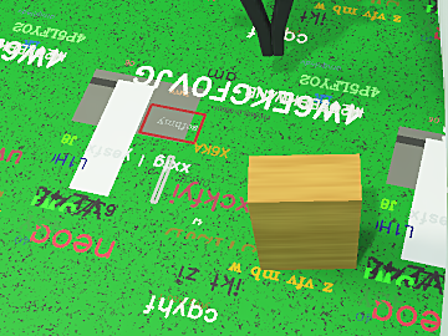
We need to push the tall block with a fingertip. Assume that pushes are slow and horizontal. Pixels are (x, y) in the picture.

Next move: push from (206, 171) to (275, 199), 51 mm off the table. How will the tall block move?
It slides along with almost no turn.
